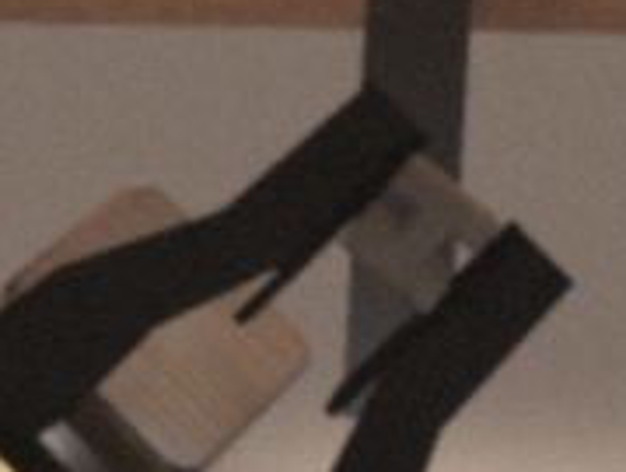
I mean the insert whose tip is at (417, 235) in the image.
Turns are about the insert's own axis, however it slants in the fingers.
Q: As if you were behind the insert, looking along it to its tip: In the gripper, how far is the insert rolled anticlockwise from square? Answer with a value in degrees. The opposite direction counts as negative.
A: -5.4
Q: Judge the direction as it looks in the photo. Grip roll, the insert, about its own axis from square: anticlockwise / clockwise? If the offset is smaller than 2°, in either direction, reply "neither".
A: Anticlockwise
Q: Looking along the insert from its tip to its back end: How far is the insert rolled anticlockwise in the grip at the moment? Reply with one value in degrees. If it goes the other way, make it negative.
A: +5.4
